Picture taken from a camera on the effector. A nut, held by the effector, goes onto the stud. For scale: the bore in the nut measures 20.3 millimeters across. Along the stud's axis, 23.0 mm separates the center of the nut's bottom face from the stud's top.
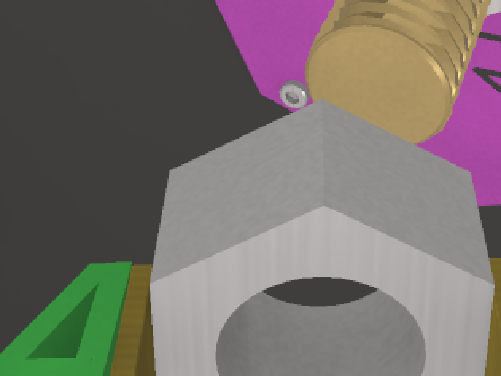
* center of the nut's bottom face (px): [319, 237]
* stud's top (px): [375, 91]
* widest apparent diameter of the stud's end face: 144 px
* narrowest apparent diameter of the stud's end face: 106 px
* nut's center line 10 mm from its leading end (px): [320, 304]
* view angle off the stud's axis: 42.2°
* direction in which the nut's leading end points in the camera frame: [-0.01, -0.44, 0.90]
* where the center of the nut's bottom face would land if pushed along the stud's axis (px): [376, 106]

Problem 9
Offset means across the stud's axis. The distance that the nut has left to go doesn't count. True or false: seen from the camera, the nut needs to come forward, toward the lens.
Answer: True

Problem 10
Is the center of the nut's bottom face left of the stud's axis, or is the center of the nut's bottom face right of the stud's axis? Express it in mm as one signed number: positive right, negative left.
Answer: 0.9

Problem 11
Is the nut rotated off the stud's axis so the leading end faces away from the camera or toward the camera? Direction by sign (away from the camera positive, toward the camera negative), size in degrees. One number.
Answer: 11.9

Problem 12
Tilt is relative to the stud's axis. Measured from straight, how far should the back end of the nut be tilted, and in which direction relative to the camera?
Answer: 11.9°, away from the camera

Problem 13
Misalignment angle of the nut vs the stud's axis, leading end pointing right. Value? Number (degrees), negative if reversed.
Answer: -16.3
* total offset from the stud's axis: 2.5 mm
